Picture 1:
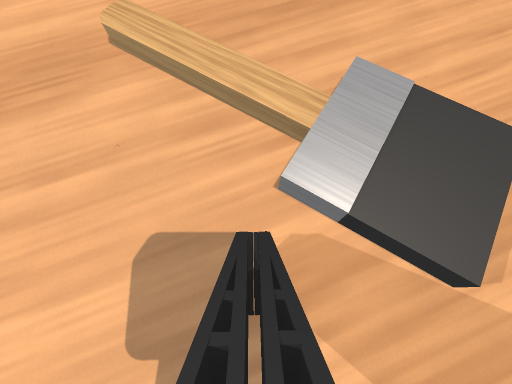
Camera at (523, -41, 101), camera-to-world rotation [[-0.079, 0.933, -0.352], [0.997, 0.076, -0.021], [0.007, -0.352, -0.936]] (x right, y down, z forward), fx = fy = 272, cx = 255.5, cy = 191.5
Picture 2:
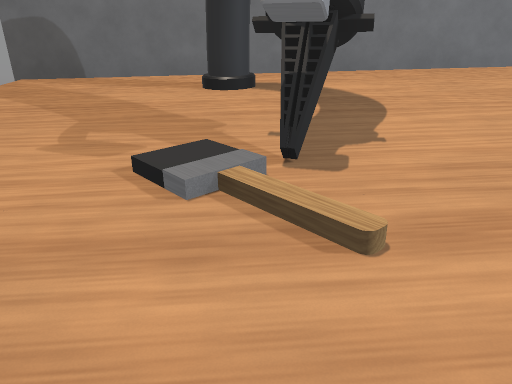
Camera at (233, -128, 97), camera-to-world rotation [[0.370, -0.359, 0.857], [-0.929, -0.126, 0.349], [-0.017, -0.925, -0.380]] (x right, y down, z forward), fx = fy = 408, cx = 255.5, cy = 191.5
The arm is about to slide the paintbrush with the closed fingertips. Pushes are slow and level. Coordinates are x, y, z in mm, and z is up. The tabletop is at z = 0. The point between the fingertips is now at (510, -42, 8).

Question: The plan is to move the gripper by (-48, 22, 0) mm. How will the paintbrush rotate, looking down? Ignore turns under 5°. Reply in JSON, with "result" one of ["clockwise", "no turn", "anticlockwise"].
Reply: {"result": "no turn"}

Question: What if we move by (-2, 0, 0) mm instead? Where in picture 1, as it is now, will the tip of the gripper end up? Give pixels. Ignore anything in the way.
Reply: (253, 248)
